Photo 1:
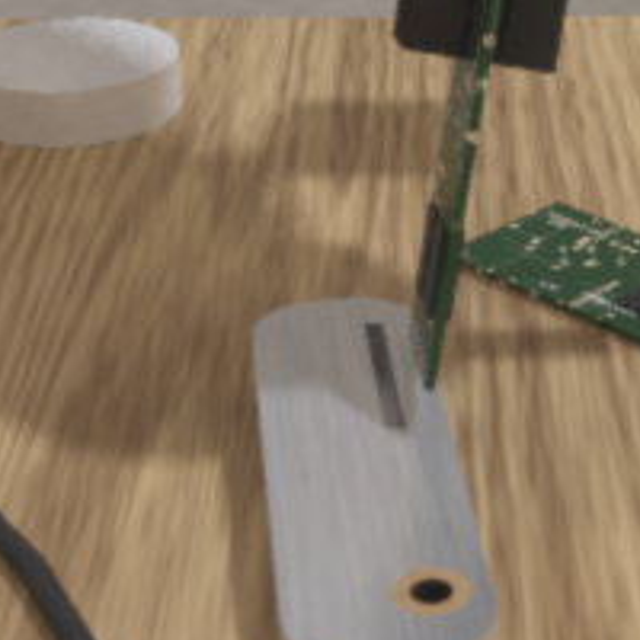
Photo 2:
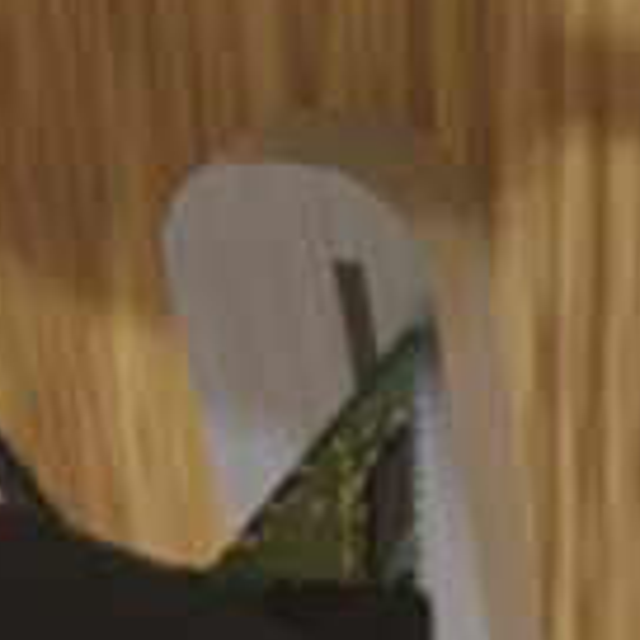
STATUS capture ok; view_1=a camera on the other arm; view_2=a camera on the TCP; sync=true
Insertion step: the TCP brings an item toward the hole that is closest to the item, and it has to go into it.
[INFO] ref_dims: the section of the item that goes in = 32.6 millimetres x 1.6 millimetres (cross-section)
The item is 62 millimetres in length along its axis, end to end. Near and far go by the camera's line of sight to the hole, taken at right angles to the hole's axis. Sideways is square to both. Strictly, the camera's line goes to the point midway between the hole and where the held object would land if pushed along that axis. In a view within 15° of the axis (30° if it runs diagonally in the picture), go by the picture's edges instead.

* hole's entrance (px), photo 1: (383, 373)
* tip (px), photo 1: (420, 362)
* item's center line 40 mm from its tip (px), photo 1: (463, 110)
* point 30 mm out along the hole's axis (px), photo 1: (379, 200)
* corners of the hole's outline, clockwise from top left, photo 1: (363, 323), (382, 322), (406, 428), (385, 429)
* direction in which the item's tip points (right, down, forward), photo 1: [-0.17, 0.97, 0.18]
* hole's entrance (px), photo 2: (375, 420)
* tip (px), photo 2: (417, 492)
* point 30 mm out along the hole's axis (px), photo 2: (231, 604)
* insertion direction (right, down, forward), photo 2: [0.28, -0.32, 0.91]
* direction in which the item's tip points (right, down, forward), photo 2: [0.09, -0.08, 0.99]
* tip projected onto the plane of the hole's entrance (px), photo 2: (433, 468)
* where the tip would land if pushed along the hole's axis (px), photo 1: (421, 386)
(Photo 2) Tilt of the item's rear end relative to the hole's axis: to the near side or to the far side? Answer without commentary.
near side
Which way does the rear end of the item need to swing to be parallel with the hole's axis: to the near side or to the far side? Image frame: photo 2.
far side
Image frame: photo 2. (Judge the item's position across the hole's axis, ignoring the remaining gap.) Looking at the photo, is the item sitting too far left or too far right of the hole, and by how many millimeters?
Too far right, 7.2 mm
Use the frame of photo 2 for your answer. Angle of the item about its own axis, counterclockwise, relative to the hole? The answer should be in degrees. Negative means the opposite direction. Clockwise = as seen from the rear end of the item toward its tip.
-4
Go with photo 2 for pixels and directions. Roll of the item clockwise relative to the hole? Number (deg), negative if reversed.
4
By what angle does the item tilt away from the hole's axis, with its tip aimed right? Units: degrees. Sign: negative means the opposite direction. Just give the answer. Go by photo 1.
-10
